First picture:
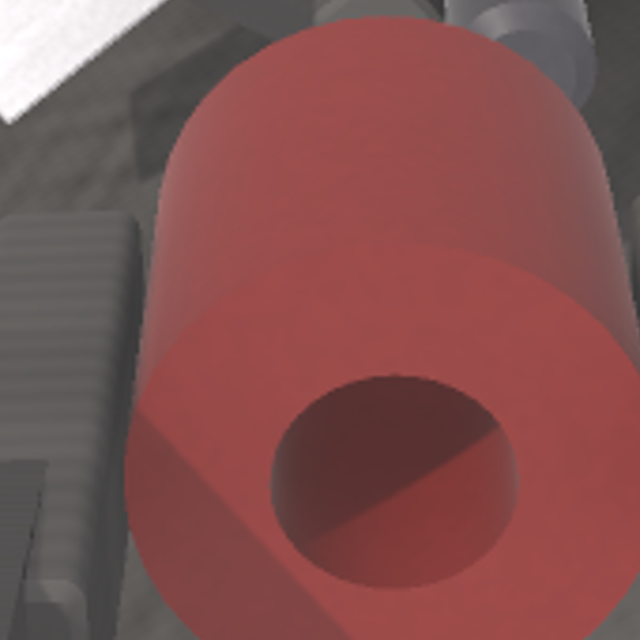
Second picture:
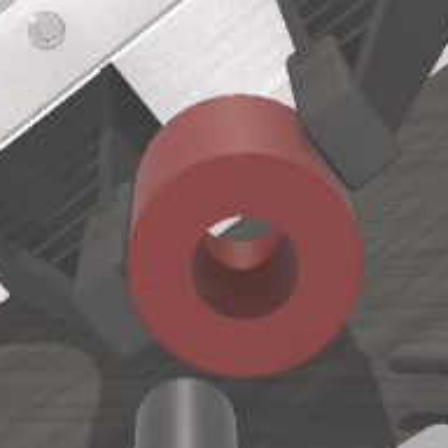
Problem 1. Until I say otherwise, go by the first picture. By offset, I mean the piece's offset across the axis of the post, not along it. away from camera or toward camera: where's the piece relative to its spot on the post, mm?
toward camera, 1.4 mm
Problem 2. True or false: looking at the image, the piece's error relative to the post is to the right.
False
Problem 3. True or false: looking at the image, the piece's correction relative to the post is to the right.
True
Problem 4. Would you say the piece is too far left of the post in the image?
Yes
